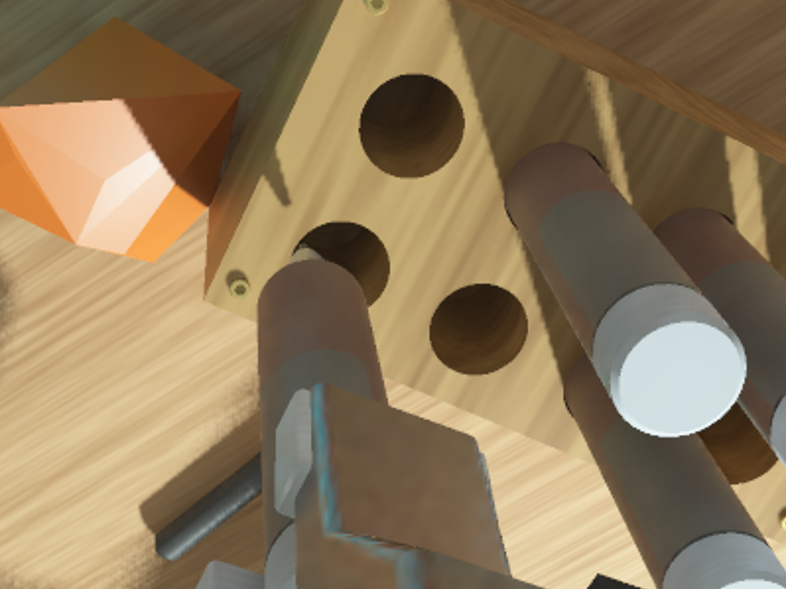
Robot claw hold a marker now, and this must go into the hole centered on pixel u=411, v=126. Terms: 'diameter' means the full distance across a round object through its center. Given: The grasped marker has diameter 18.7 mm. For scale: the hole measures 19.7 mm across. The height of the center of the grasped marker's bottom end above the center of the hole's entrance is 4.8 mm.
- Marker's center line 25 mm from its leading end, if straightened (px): [309, 295]
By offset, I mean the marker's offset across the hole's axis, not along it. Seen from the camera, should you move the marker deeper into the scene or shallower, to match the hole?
Shallower
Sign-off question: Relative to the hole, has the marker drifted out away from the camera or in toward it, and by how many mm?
Out away from the camera, 15.7 mm
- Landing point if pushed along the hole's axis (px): [302, 240]
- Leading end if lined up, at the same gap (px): [414, 133]
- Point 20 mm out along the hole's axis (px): [424, 156]
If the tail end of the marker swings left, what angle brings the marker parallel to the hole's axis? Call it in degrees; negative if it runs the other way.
0.0
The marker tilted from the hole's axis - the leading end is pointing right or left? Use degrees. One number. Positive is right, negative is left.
0.0
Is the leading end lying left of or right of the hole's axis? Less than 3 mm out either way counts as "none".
Left
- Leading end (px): [303, 248]
